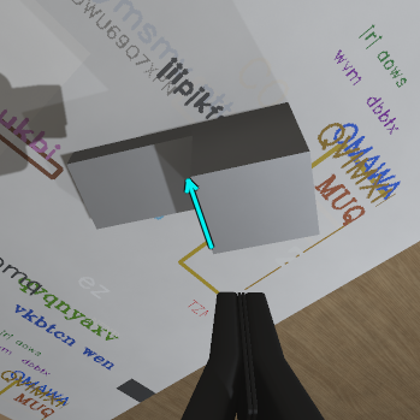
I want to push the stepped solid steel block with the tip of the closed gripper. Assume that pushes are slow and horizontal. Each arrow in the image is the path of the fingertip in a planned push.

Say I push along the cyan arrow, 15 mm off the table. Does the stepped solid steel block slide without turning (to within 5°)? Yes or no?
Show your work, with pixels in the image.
The push goes from (211, 247) to (188, 180).
In the image, it goes mostly up.
The center of mass is at (221, 176). Projected to the push's height, it's at (220, 166).
The push's line passes left of the center of mass.
Pushing up, left of the center of mass, turns it clockwise.
Answer: No
